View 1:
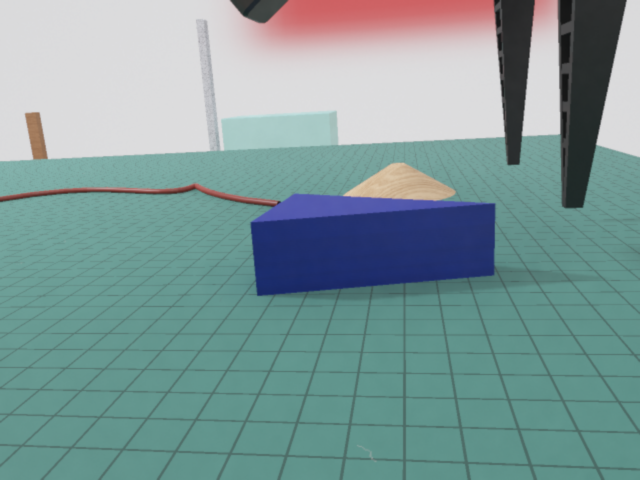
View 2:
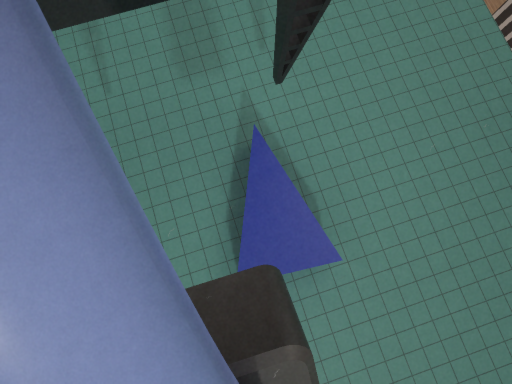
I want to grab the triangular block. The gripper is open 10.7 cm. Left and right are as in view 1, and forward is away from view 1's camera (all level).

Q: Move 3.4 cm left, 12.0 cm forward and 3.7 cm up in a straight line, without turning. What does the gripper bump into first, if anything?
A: Nothing
